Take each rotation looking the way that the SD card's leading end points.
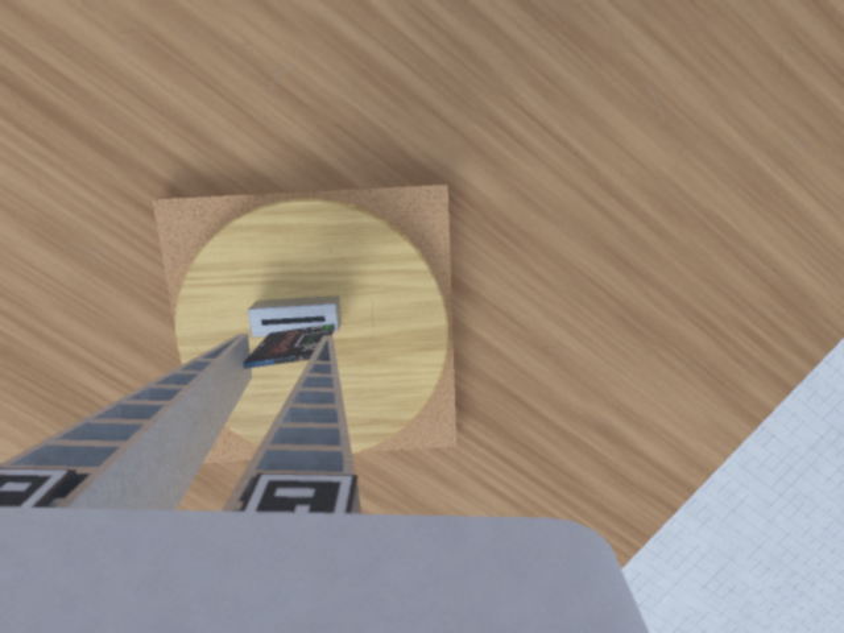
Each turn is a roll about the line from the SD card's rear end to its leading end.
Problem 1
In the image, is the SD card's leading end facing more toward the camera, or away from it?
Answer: Away
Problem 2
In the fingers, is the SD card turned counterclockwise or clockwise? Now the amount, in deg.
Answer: 9 degrees counterclockwise
